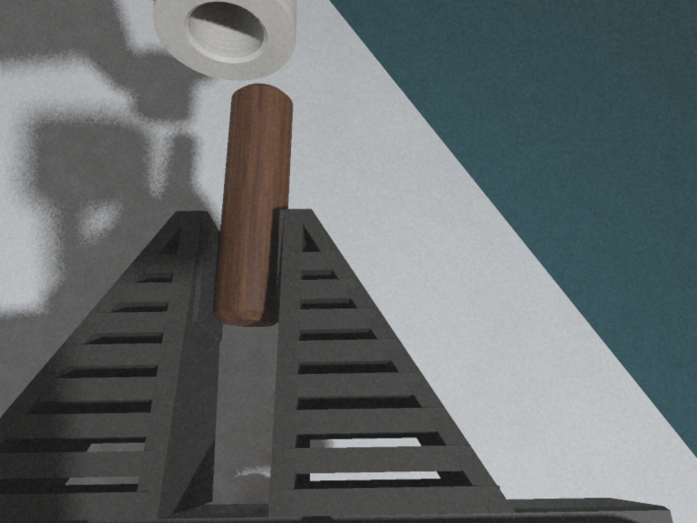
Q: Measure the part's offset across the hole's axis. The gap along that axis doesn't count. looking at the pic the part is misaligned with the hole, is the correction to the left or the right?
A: to the left
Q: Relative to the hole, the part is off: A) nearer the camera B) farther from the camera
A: B
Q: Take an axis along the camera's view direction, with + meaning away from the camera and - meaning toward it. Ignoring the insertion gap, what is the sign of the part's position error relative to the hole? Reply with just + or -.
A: +
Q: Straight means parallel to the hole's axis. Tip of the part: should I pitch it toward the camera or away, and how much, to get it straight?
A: Away, 4°
